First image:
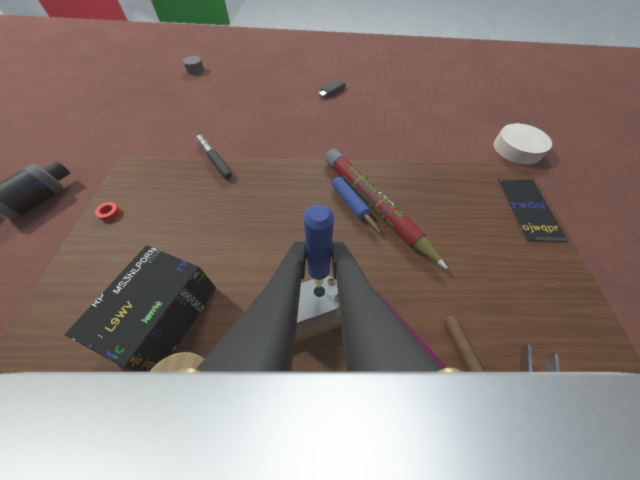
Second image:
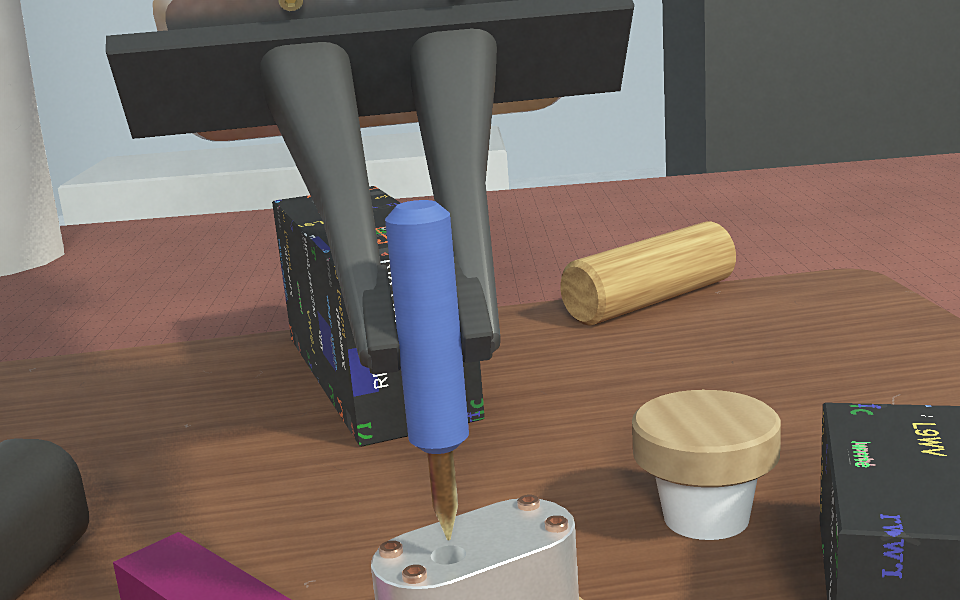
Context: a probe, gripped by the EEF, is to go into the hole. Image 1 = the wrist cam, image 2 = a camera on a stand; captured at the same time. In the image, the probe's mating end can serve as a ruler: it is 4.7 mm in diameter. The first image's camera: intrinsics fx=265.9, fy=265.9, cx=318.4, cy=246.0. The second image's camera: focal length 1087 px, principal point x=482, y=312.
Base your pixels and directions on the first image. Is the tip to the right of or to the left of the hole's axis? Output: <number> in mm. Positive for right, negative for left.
-0.3
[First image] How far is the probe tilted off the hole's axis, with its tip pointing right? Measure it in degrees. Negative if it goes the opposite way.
0.0
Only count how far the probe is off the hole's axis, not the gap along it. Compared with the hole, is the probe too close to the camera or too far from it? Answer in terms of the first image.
Too far
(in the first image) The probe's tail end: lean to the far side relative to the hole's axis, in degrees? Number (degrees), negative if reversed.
0.0
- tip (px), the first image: x=318, y=287
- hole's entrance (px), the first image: x=319, y=291
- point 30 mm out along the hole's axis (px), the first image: x=319, y=265
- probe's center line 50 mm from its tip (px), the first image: x=318, y=235
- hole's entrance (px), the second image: x=448, y=554
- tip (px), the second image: x=448, y=539
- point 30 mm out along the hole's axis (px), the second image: x=434, y=407
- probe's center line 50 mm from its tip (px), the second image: x=423, y=280
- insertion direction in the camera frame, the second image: [0.08, 0.95, 0.32]
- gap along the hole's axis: 3.7 mm
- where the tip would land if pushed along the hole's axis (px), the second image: x=450, y=556
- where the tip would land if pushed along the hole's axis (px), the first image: x=318, y=290
